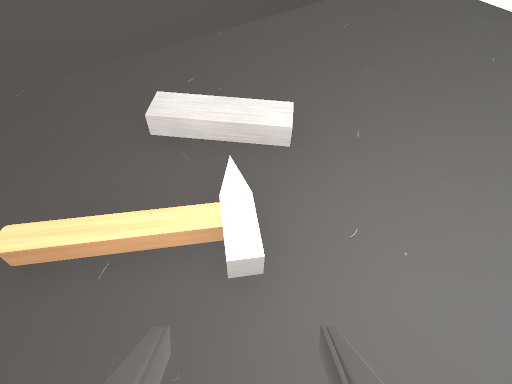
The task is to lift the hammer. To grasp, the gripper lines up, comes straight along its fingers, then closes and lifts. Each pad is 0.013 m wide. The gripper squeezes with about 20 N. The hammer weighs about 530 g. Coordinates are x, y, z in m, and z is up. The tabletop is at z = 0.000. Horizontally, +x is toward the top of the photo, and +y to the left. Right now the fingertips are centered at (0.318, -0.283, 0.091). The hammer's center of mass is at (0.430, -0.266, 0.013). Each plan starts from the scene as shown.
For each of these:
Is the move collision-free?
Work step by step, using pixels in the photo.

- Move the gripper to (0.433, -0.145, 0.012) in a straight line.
Path of the gripper's tip: (245, 339) to (79, 218)
Height above the table: 0.091 m to 0.012 m
After 0.163 m, a finger hits the hammer at (51, 236).
Answer: No

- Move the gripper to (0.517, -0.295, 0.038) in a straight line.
Path of the gripper's tip: (245, 339) to (261, 129)
Height above the table: 0.091 m to 0.038 m
Nothing is in the way.
Answer: Yes

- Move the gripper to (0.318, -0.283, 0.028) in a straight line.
Path of the gripper's tip: (245, 339) to (245, 372)
Height above the table: 0.091 m to 0.028 m
Nothing is in the way.
Answer: Yes

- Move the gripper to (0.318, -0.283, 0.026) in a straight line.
Path of the gripper's tip: (245, 339) to (245, 372)
Height above the table: 0.091 m to 0.026 m
Nothing is in the way.
Answer: Yes
